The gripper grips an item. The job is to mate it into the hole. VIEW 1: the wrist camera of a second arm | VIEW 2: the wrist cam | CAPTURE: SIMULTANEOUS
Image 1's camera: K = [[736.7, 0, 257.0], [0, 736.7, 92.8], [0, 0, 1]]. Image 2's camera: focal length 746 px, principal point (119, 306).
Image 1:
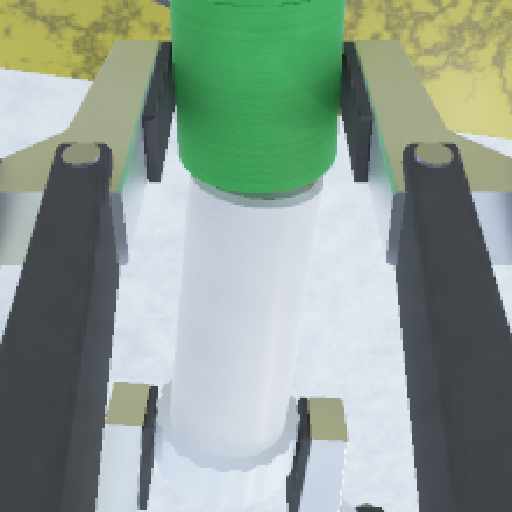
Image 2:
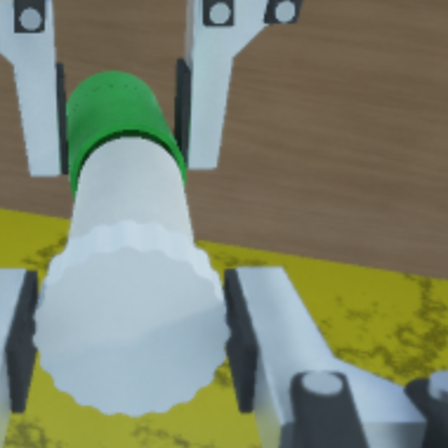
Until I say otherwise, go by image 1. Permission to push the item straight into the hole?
No. Swing the item's tail end 6° right and 4° to the far side, pivoting on its tip. Then slide it straight in.
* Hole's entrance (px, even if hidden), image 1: (257, 147)
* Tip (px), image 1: (257, 167)
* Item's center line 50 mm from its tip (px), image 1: (232, 375)
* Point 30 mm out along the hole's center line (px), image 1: (257, 276)
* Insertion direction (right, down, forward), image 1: [0.00, -0.89, -0.46]
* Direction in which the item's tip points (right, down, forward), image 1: [0.11, -0.91, -0.39]
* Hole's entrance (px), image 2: (128, 180)
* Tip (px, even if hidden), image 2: (130, 187)
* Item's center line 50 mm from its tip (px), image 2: (130, 279)
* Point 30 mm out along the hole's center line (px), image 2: (143, 235)
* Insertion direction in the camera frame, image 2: [-0.09, -0.53, 0.84]
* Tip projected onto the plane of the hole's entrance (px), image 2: (128, 180)
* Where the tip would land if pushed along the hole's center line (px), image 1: (257, 147)

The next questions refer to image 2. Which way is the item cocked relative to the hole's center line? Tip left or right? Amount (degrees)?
Right, 5°

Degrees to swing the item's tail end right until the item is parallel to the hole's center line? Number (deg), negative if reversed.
5

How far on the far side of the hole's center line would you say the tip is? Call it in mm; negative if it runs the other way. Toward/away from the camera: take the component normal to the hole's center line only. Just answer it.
0.1
